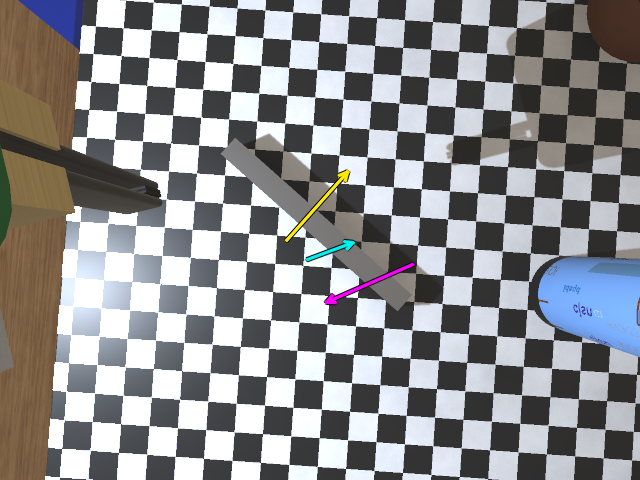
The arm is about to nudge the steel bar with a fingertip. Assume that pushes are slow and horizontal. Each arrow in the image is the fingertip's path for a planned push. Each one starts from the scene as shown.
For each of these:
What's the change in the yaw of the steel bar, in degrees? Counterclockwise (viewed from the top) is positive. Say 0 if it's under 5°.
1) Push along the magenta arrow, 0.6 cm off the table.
-32
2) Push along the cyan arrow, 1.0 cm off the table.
16
